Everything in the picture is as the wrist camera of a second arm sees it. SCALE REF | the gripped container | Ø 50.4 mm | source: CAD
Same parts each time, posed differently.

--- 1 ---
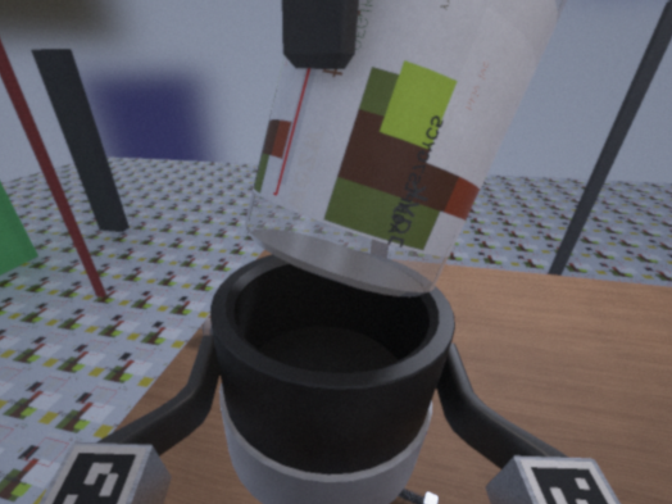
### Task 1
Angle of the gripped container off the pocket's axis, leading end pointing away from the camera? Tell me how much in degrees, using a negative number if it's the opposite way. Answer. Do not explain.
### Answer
-15.0
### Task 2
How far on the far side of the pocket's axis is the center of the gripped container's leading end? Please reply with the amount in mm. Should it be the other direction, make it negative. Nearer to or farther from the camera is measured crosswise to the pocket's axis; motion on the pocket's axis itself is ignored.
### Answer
2.9
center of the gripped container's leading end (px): (337, 258)
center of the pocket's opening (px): (331, 297)
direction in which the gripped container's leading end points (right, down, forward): [-0.30, 0.89, 0.35]

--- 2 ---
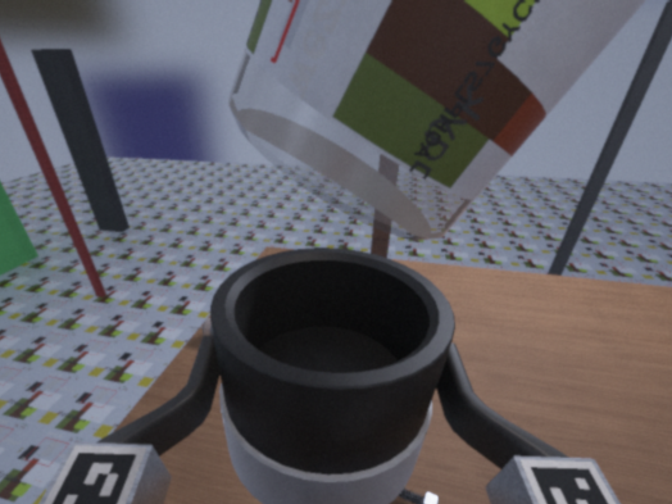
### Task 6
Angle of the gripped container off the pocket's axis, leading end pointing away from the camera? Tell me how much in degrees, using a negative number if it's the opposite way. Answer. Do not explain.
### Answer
1.2
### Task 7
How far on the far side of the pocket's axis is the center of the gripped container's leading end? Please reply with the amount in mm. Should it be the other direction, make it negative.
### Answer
-2.7
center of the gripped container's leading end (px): (340, 170)
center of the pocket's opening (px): (331, 297)
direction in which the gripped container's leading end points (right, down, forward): [-0.47, 0.69, 0.55]

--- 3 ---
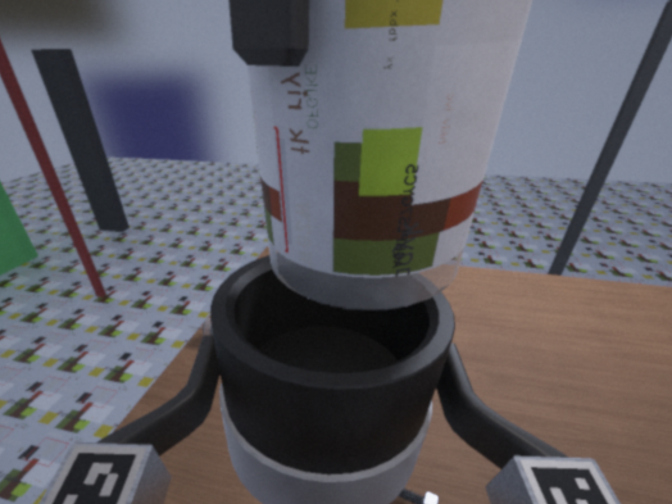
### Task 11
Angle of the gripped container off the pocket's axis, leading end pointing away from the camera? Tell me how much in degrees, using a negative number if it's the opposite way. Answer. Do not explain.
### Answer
3.9
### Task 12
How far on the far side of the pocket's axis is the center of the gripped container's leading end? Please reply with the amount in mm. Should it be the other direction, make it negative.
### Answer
9.1
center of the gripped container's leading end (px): (361, 258)
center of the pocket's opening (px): (331, 297)
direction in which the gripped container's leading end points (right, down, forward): [0.04, 0.78, 0.62]

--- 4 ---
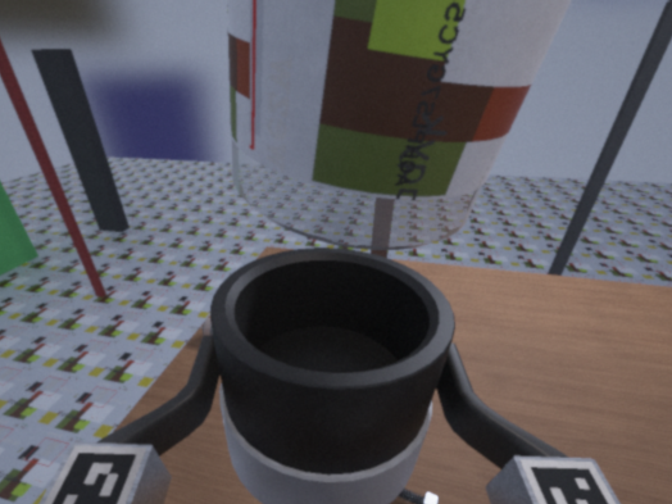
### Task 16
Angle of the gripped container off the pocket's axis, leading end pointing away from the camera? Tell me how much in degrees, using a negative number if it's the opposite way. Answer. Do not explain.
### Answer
6.7
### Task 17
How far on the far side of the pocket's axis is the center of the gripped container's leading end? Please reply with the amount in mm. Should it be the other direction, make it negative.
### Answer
-1.4
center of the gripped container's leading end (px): (348, 191)
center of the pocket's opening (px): (331, 297)
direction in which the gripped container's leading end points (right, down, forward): [-0.12, 0.73, 0.67]

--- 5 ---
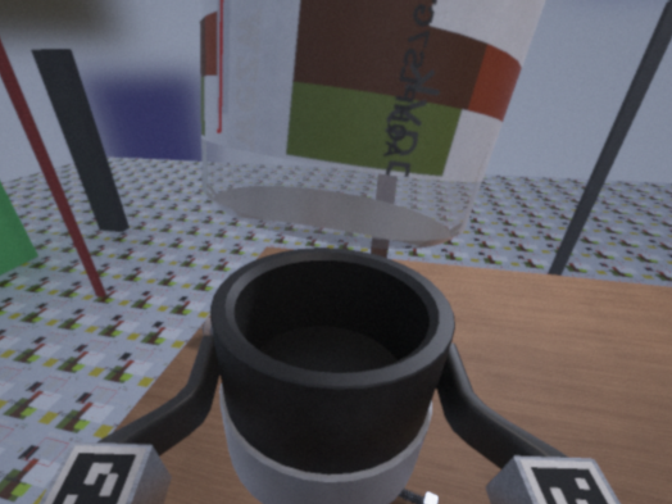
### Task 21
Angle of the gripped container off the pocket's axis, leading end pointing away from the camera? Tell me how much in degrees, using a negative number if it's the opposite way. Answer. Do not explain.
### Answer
-7.3
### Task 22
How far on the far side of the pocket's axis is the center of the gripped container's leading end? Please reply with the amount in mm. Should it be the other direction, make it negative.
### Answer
-10.4
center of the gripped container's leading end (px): (332, 209)
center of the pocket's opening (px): (331, 297)
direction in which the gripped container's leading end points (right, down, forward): [-0.13, 0.87, 0.47]

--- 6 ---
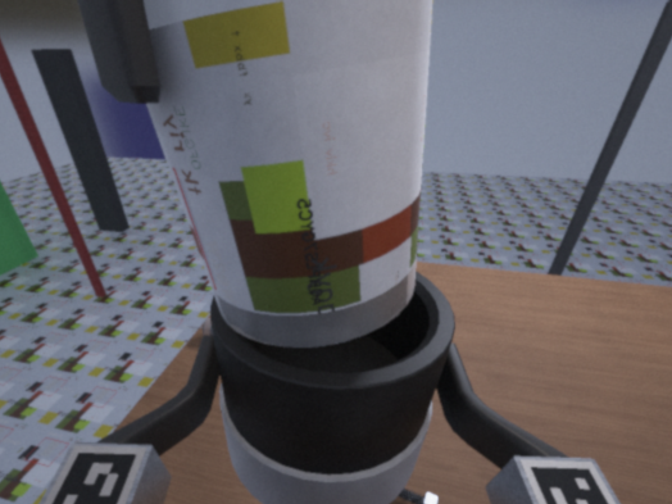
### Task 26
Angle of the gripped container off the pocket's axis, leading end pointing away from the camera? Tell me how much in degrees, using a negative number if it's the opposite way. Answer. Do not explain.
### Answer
1.9
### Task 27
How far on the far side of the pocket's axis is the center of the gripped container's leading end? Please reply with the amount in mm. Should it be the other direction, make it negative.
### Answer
-1.1
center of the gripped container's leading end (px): (315, 287)
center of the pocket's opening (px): (331, 297)
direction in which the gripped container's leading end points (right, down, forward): [0.13, 0.80, 0.59]

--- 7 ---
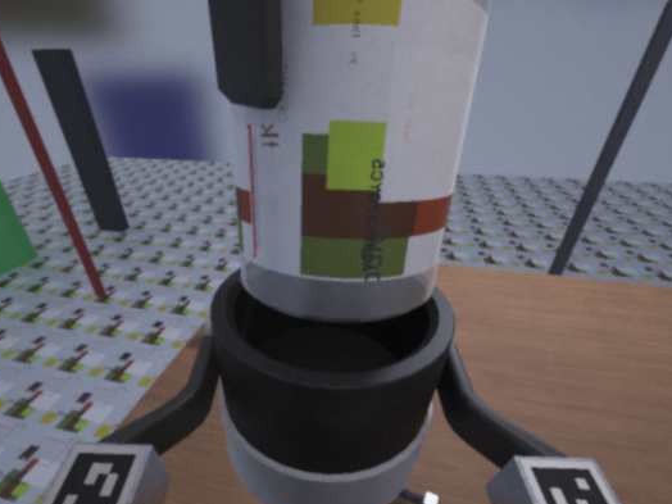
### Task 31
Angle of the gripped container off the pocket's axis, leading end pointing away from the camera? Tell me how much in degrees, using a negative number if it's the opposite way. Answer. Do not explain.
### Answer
-8.6
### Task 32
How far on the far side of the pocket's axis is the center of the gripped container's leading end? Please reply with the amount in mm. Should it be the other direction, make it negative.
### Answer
2.6
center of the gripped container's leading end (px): (335, 281)
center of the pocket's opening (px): (331, 297)
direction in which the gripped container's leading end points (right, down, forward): [-0.03, 0.90, 0.44]

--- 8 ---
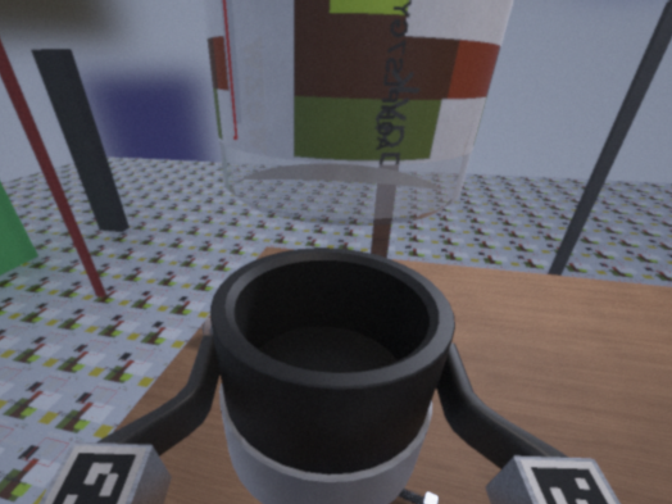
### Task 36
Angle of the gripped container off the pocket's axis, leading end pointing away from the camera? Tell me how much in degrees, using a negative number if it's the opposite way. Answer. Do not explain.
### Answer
0.0
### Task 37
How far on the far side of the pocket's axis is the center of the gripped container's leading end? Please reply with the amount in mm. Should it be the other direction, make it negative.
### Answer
0.0
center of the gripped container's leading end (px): (339, 187)
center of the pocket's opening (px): (331, 297)
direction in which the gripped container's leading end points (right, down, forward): [-0.02, 0.82, 0.57]
